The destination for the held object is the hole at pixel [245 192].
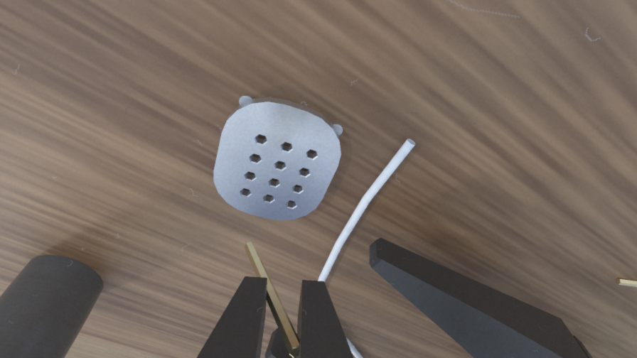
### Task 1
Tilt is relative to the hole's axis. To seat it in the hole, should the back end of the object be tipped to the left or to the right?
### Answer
left

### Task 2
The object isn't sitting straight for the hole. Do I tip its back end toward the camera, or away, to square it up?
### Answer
Away

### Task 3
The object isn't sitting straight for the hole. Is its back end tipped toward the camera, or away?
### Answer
Toward

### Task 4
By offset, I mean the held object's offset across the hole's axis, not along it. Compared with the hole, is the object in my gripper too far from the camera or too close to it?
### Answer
It's too close to the camera.

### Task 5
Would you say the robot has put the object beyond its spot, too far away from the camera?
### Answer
No

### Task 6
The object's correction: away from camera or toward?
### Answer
Away from the camera.

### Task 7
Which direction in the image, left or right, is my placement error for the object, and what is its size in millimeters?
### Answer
Right, 5.7 mm

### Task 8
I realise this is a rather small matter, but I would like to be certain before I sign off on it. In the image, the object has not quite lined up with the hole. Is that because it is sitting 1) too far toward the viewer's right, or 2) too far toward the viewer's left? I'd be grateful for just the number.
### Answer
1
